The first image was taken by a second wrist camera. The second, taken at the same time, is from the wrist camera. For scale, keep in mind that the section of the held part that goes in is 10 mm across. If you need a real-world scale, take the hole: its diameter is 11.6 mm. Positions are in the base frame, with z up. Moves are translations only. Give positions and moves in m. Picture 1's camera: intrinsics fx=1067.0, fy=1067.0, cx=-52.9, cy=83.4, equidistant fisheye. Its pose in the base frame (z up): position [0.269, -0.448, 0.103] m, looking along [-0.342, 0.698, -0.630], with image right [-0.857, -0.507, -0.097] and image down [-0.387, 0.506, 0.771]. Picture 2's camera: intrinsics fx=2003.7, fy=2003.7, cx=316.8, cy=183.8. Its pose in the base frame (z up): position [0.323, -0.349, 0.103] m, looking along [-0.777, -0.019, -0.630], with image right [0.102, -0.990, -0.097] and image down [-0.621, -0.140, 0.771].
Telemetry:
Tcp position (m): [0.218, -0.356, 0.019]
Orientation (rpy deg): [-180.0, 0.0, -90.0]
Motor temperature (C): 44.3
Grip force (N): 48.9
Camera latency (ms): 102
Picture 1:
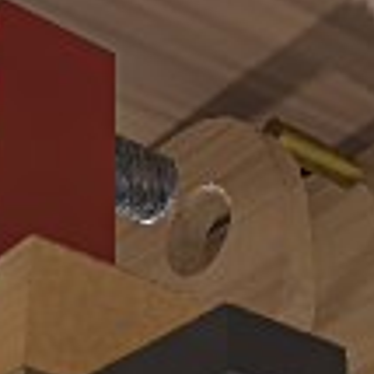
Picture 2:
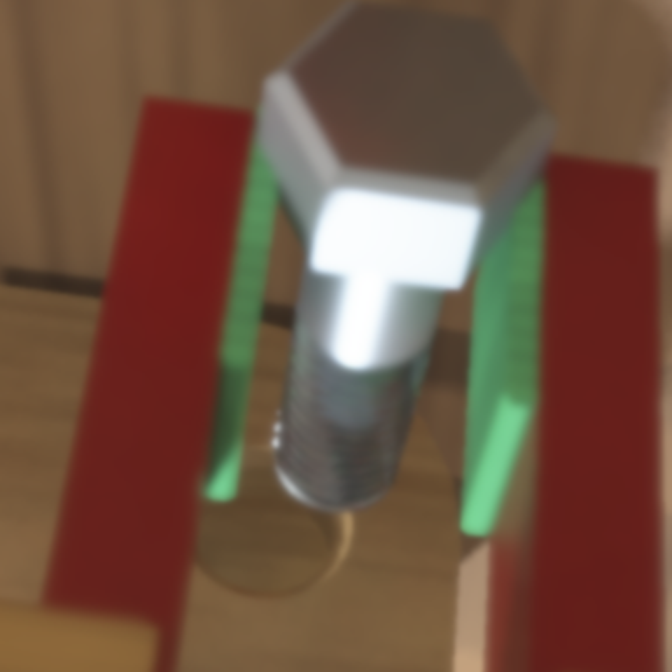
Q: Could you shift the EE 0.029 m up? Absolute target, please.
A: [0.218, -0.356, 0.048]

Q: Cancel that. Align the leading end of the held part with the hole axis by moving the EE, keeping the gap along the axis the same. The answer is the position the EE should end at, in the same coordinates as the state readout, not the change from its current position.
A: [0.218, -0.351, 0.019]

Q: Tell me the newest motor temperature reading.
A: 44.3 C
